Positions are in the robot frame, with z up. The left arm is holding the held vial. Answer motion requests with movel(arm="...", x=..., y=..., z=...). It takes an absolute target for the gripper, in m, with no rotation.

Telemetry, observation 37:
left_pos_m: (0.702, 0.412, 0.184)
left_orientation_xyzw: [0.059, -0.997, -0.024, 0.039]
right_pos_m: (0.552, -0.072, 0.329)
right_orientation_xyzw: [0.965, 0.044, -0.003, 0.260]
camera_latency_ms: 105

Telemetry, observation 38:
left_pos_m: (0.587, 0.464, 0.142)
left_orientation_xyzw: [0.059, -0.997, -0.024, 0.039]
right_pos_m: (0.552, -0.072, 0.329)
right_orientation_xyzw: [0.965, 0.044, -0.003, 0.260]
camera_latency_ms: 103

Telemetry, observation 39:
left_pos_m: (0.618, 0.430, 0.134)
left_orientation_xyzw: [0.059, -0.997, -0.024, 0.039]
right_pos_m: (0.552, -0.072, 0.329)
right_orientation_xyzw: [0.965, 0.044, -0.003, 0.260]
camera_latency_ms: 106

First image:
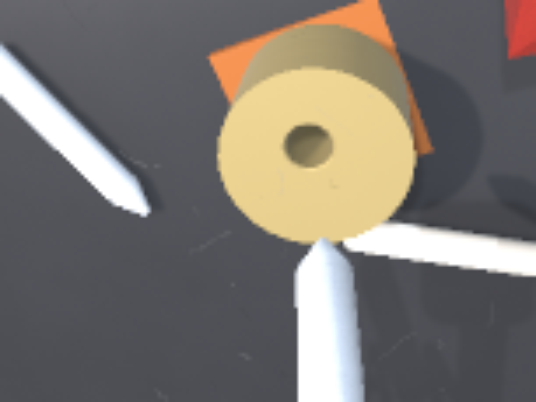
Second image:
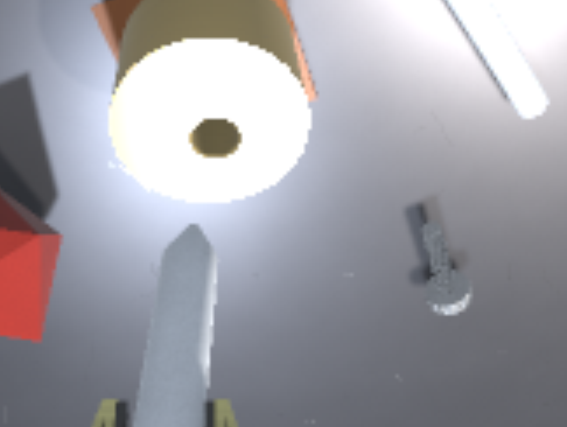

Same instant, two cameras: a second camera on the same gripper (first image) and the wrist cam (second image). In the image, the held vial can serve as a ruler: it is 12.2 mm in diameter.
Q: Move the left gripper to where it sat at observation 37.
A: movel(arm="left", x=0.702, y=0.412, z=0.184)

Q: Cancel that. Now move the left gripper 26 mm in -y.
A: movel(arm="left", x=0.618, y=0.404, z=0.134)
